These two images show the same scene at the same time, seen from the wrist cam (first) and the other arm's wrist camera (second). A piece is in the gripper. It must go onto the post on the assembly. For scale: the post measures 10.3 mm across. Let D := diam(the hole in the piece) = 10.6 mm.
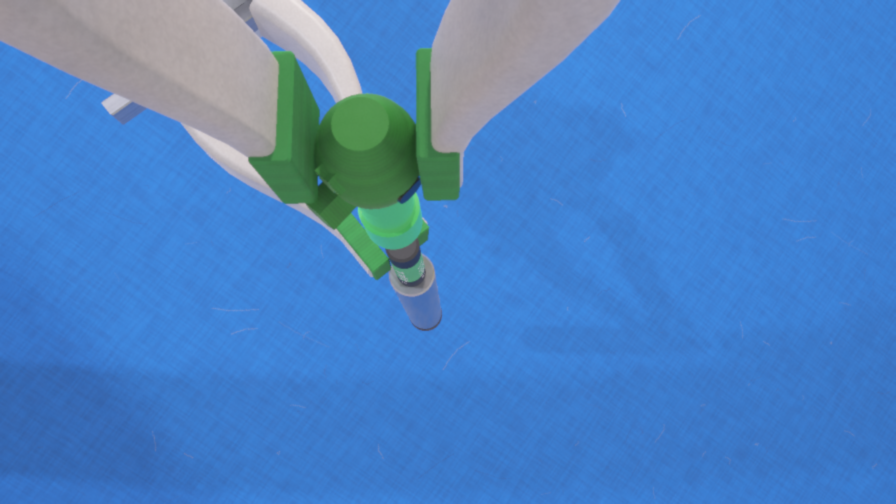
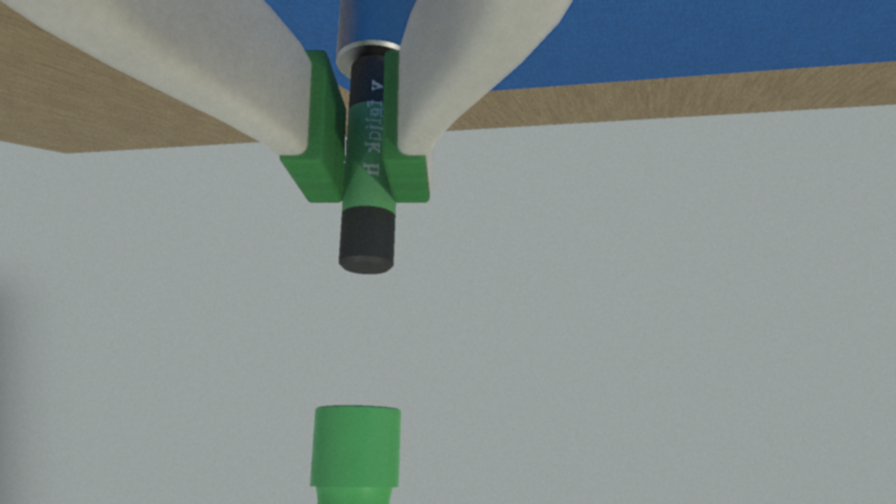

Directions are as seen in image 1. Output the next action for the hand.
It's lined up and straight, so push it straight on.
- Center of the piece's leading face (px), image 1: [393, 221]
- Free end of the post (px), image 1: [401, 244]
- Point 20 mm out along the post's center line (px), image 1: [395, 227]
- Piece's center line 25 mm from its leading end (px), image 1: [383, 191]
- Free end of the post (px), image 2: [366, 268]
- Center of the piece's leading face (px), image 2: [358, 408]
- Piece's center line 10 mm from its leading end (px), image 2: [355, 468]
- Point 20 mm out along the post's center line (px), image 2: [360, 376]
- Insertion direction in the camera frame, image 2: [0.01, -0.95, 0.30]
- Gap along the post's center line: 25.7 mm
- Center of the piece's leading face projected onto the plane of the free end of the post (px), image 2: [366, 268]
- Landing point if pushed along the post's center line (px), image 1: [401, 244]
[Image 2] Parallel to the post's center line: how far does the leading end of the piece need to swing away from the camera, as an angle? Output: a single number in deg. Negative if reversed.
0.0
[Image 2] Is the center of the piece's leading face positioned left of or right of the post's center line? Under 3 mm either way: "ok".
ok
